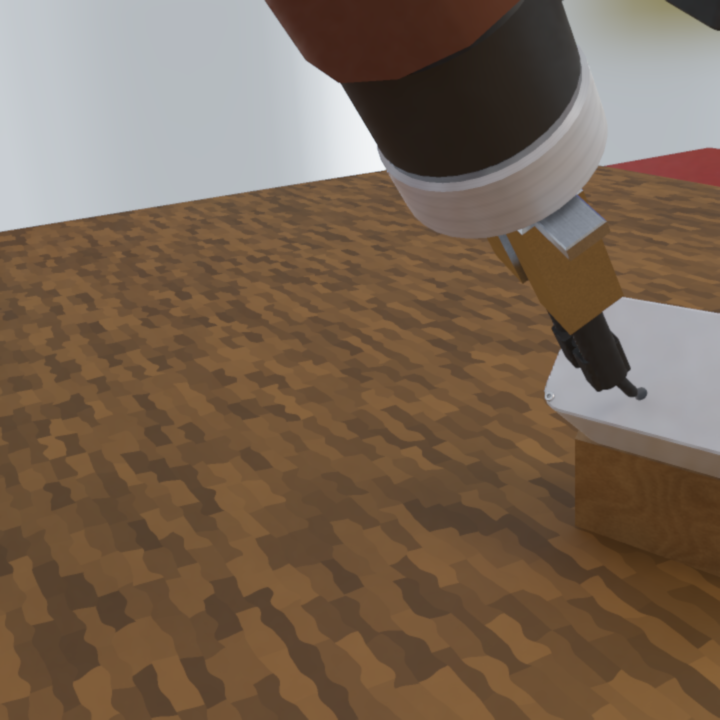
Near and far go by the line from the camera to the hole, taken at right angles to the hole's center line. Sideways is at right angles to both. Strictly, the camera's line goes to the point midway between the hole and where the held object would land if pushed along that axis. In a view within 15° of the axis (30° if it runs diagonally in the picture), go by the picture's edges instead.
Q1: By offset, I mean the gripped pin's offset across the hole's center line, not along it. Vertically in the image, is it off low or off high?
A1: Low

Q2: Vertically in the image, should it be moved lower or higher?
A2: Higher
